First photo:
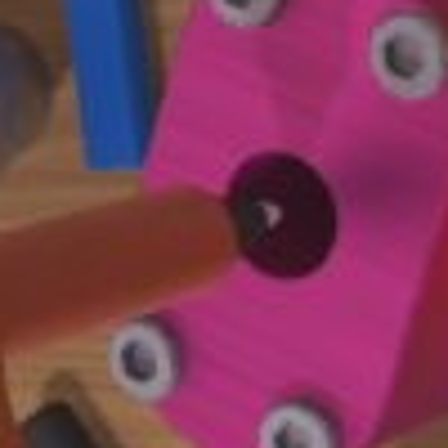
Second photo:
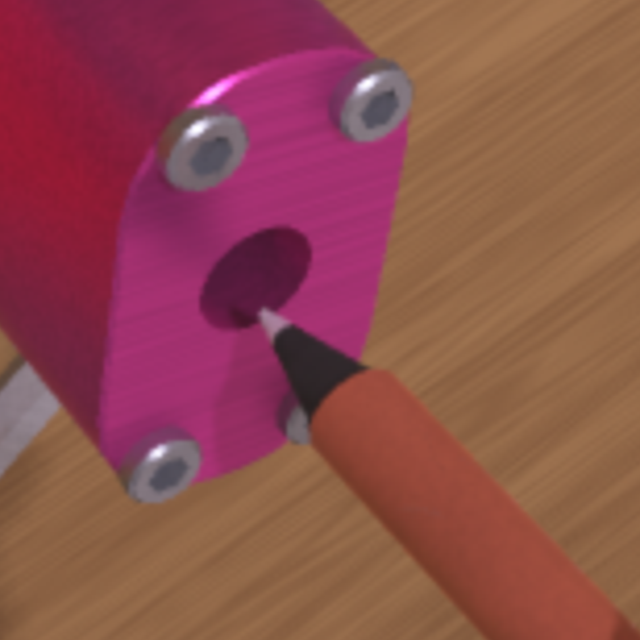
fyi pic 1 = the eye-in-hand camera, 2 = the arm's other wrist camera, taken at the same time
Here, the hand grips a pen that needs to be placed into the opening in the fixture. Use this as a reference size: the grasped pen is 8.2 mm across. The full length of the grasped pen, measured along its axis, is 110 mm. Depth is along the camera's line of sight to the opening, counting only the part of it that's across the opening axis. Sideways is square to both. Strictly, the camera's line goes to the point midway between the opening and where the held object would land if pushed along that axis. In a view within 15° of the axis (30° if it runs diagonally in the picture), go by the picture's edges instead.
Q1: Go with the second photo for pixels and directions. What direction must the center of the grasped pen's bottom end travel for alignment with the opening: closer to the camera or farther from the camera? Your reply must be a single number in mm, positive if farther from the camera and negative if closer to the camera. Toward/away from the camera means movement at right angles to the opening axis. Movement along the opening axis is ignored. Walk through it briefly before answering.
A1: The second photo: leading end at [262, 313], opening at [256, 279]
The first photo: leading end at [276, 211], opening at [279, 215]
Let g be the gap along the axis, d the offset away from the second photo's camera, and s the offset to the right in the second photo
s ≈ -1.4 mm
In the second photo it looks 2.3 mm out along the axis: 0.8 g + 0.6 d = 2.3
In the first photo it looks -0.4 mm across the axis (down is positive): -1.0 d - 0.04 s = -0.4
Solving: g = 2.5 mm, d = 0.5 mm
Answer: -0.5

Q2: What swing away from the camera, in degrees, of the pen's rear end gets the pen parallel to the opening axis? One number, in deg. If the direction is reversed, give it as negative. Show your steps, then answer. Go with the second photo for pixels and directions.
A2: Leading end at [262, 313]
30 mm back along its center line: [491, 559]
If it were straight, that would be at [488, 564]
The difference has a component of 1.3 px closer to the camera
At about 6.6 px/mm, that's 1.3 / 6.6 = 0.2 mm
Its rear end leans asin(0.2 / 30) = 0° that way
Answer: 0

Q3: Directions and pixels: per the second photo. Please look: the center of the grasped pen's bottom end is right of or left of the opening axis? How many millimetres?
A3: left, 1.4 mm

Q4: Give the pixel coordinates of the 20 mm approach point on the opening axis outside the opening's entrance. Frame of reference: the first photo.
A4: [142, 256]

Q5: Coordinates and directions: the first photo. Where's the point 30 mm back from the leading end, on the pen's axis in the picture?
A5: [53, 279]

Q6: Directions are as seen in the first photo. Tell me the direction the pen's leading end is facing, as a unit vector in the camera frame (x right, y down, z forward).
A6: [0.65, -0.01, 0.76]

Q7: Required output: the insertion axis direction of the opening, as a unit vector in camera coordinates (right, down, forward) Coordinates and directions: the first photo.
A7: [0.64, 0.00, 0.77]

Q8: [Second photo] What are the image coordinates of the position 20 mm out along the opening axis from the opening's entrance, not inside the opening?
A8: [401, 438]

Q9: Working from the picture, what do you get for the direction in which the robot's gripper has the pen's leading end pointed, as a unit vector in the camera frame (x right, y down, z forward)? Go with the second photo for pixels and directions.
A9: [-0.65, -0.57, 0.51]

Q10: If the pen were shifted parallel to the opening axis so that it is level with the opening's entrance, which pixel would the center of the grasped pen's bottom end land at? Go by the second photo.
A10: [245, 293]

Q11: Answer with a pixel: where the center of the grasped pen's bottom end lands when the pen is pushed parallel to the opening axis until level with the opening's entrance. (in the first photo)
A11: [293, 206]

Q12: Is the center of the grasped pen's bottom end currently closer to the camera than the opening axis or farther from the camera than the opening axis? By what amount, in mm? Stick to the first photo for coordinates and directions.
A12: closer, 1.4 mm

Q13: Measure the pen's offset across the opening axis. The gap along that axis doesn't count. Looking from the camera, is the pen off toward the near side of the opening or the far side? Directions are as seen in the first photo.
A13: Near side
